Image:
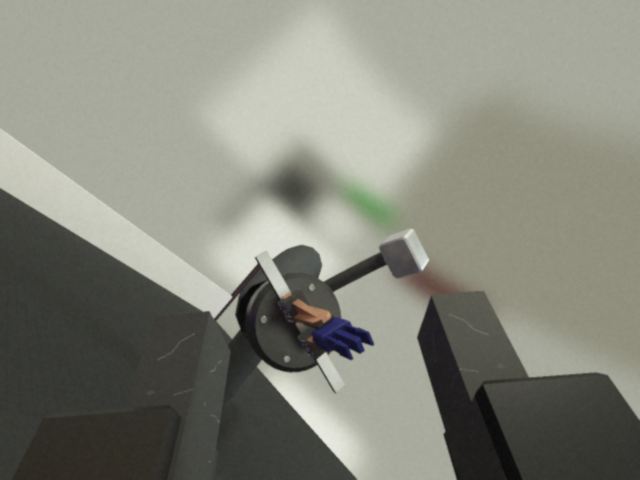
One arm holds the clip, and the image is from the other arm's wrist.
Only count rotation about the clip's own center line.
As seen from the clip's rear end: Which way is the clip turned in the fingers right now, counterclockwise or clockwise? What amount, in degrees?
5° counterclockwise
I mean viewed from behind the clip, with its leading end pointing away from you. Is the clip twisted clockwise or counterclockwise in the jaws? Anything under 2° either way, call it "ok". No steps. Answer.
counterclockwise
